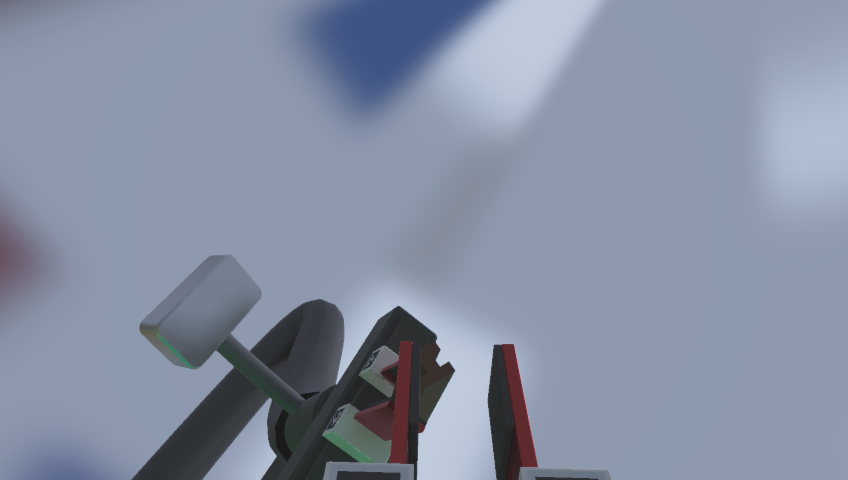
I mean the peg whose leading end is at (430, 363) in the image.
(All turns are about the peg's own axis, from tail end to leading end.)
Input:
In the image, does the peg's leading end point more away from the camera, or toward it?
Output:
toward
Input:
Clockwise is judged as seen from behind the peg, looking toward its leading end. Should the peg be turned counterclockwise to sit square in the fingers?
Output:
no
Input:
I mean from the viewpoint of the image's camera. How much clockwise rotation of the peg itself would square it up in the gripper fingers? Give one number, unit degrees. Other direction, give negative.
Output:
-30
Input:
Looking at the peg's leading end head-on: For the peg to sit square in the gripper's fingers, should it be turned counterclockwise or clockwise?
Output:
counterclockwise
